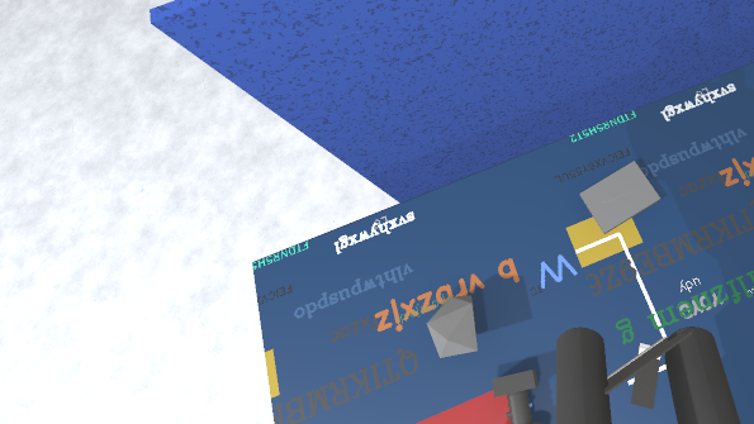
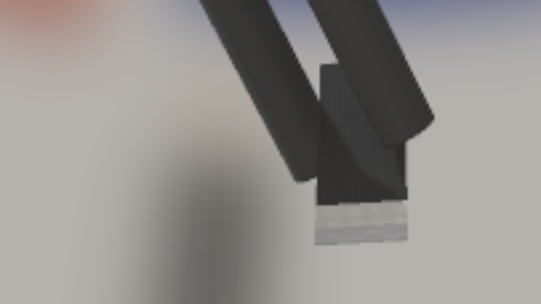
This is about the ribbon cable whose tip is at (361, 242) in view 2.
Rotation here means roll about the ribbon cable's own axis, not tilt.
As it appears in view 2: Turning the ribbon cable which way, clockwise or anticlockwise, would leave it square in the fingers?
anticlockwise
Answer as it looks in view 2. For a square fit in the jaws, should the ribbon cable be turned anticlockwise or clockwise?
anticlockwise
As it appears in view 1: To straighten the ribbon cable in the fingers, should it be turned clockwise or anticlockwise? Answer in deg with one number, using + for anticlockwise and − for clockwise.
-31
